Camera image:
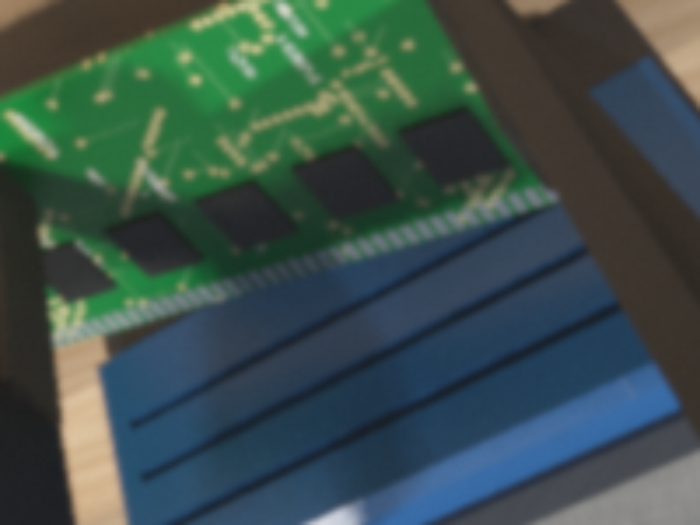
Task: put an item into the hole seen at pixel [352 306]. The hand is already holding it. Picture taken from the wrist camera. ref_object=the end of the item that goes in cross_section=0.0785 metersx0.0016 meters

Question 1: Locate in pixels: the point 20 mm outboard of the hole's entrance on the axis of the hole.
[274, 240]
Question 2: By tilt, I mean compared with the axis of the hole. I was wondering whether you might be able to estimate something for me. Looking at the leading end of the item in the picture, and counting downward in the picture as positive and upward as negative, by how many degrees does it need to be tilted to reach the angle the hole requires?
-5.2°
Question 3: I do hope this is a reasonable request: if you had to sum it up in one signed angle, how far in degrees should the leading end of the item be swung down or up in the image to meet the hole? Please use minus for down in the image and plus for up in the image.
+5.2°
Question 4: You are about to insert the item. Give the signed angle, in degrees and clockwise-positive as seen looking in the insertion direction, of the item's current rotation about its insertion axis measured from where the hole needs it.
+11.2°
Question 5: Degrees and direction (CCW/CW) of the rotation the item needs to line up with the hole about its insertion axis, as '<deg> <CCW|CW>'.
11.2 CCW
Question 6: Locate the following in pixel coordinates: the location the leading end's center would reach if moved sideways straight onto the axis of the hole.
[304, 266]
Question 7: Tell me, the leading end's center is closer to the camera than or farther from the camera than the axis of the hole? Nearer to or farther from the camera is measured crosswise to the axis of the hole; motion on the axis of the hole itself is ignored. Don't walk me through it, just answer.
Farther
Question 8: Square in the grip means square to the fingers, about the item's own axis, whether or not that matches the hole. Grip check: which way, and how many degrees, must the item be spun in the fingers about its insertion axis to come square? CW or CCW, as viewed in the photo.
CCW 11.2°
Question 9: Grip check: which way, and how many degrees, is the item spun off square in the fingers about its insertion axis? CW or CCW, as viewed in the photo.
CW 11.2°
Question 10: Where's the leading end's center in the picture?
[283, 277]
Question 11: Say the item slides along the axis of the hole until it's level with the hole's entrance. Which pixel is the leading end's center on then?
[331, 317]
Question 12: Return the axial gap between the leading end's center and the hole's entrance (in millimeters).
12.5 mm
